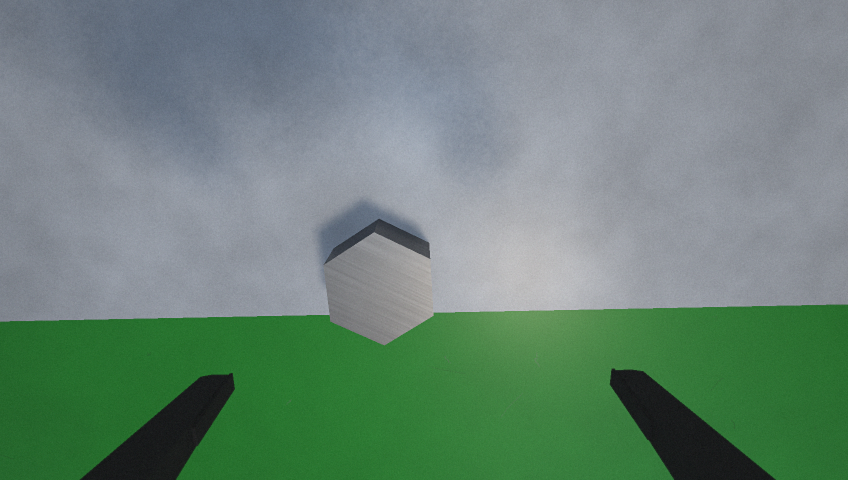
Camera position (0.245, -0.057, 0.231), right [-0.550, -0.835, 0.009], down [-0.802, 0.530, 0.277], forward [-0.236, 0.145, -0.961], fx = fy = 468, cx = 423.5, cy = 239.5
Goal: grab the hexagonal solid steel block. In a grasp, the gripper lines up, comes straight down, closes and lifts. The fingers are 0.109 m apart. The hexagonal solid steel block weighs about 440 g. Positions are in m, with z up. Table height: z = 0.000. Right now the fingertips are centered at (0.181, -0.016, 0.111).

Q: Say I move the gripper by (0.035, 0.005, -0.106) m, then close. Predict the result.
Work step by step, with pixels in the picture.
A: Open fingertips: (261, 211) and (484, 209)
Their height above the table: 0.006 m
Way in: clear.
Between the pads: nothing. They close 0.003 m to the side of it.
Answer: The fingers miss it, and close on air.

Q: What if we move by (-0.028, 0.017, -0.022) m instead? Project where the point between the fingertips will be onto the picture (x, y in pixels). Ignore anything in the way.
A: (425, 424)

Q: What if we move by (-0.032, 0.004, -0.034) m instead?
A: (460, 395)
